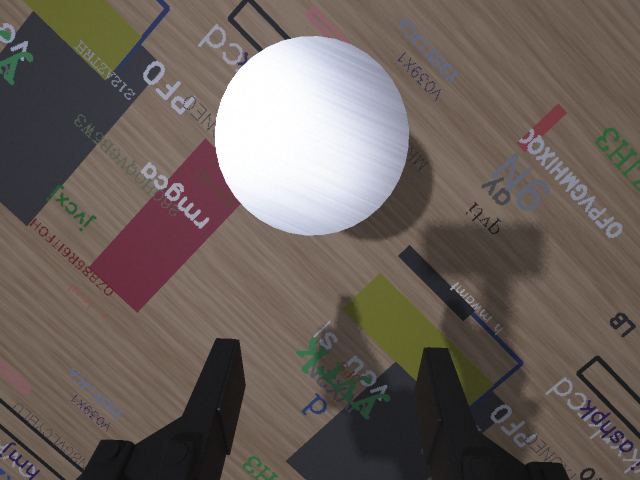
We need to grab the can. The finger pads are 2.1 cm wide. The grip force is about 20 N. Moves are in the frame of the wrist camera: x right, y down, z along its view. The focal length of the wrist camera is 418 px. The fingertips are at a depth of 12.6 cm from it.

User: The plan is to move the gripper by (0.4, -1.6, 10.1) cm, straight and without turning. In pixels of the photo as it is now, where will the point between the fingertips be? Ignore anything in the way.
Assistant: (333, 280)

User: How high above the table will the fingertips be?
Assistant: 4.7 cm

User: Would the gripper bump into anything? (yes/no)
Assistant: no

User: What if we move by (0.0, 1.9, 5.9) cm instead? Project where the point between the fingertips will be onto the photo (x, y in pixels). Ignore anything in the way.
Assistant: (326, 370)

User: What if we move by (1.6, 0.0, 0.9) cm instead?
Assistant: (379, 358)

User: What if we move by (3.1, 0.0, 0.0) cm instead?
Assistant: (431, 367)

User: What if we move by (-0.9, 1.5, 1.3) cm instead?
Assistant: (302, 400)

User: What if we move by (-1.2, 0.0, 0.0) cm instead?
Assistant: (288, 366)

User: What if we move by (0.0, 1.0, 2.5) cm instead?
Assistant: (328, 374)

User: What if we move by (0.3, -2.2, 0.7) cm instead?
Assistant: (338, 289)
